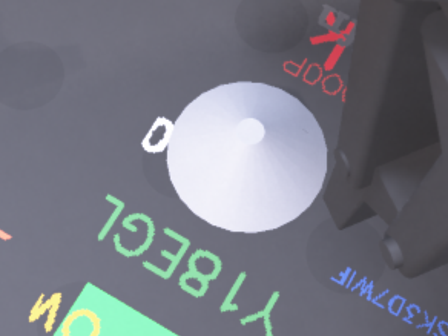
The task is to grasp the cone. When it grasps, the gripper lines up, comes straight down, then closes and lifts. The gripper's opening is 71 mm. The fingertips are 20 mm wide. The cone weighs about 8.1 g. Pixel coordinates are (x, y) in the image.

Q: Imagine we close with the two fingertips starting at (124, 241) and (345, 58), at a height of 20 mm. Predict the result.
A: The fingers miss it, and close on air.
